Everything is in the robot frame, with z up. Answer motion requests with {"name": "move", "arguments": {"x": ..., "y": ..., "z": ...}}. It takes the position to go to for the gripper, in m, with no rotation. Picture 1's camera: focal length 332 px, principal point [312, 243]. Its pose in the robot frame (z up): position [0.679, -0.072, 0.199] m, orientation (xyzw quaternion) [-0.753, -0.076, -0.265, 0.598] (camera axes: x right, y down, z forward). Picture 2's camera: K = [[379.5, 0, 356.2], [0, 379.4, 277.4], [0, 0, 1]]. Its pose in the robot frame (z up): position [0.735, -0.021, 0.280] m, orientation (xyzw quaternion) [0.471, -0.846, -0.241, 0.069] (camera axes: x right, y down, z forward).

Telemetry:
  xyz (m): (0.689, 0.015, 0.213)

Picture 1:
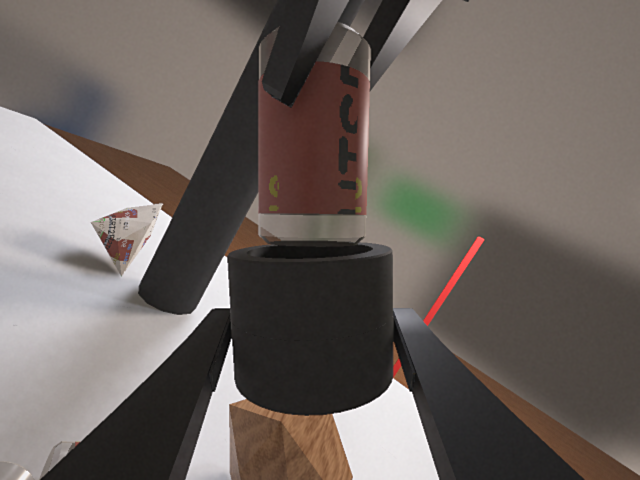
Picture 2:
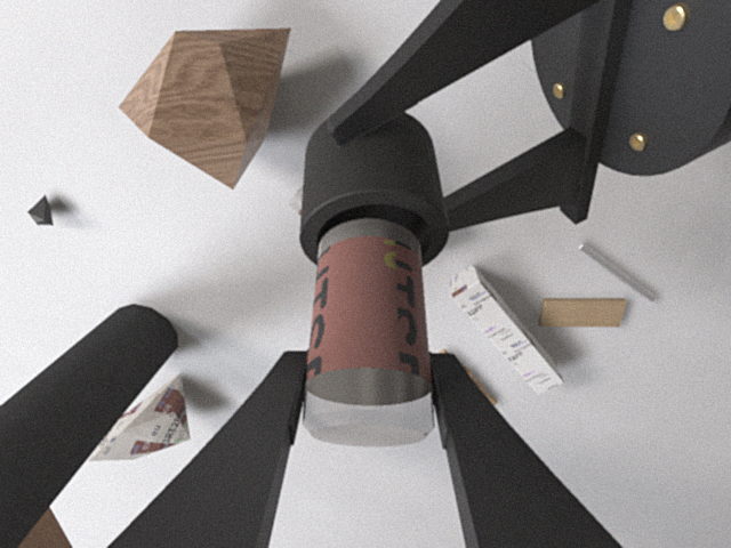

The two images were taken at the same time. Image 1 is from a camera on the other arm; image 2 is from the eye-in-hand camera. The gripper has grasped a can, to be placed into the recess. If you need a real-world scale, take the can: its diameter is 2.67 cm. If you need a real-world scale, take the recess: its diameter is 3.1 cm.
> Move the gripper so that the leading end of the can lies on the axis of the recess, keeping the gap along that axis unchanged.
{"name": "move", "arguments": {"x": 0.688, "y": 0.014, "z": 0.213}}
